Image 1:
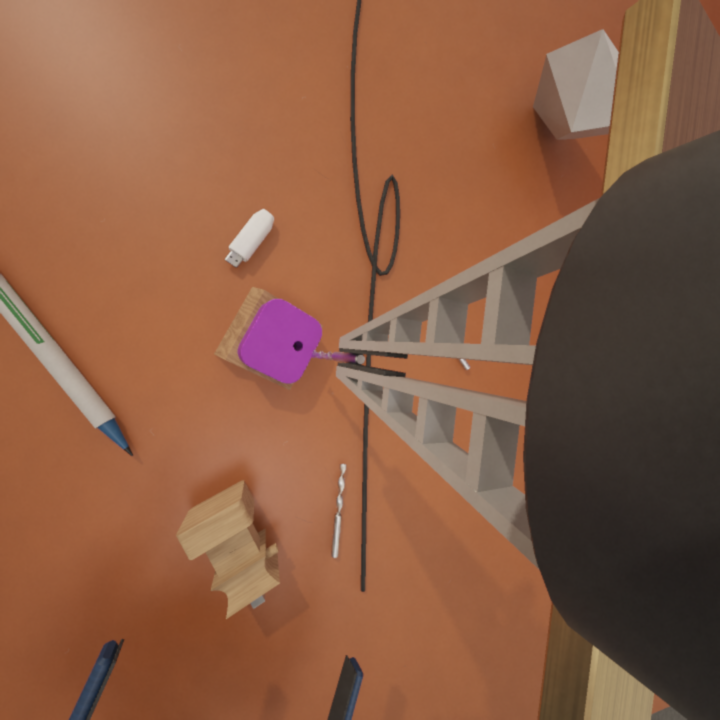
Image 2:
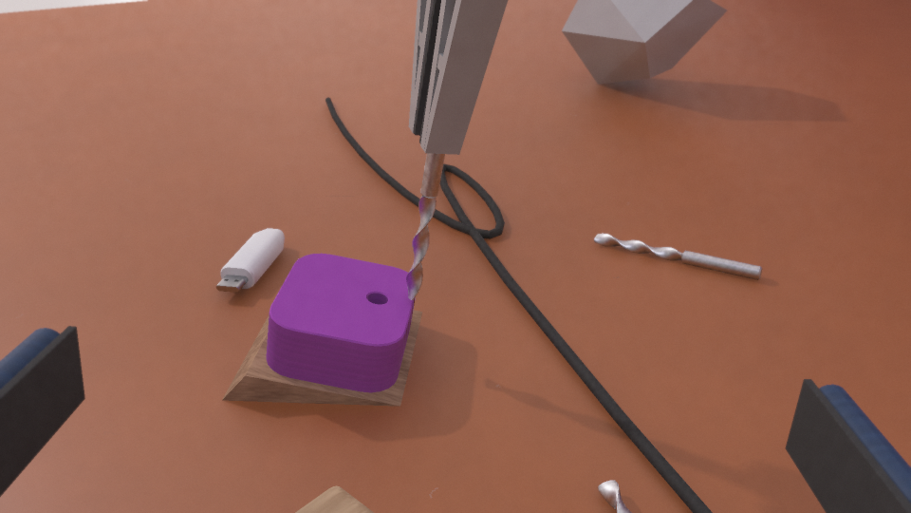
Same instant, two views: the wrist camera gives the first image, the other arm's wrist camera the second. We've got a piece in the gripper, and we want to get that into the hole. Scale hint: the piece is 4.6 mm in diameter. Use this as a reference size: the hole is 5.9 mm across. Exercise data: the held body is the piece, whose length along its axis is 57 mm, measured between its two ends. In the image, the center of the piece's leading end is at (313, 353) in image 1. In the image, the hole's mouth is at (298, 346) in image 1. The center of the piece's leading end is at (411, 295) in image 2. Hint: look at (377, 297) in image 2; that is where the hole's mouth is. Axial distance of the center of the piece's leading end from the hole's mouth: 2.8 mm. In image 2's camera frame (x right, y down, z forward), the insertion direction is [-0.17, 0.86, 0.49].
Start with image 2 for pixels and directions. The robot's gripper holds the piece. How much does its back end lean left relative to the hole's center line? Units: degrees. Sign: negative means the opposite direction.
0

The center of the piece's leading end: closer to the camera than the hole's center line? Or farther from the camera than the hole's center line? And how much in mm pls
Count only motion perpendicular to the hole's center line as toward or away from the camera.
Closer, 0.5 mm

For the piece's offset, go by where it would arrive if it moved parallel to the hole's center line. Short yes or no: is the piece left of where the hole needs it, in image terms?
No

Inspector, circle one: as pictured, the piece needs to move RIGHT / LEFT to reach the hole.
Left

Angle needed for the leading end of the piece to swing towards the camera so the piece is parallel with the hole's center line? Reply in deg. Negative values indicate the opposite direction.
0
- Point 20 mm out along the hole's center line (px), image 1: (309, 347)
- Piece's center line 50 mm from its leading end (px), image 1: (353, 358)
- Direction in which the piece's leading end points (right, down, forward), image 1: [-0.46, -0.06, 0.89]
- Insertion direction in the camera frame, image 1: [-0.46, -0.06, 0.89]
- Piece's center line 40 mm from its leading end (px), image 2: (434, 164)
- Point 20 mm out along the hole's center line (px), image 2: (387, 235)
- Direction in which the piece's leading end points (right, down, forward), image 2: [-0.17, 0.86, 0.48]
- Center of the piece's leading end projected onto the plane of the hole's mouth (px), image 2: (410, 303)
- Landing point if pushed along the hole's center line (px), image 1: (312, 353)

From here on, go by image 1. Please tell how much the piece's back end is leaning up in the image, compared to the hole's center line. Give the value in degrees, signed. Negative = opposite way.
0
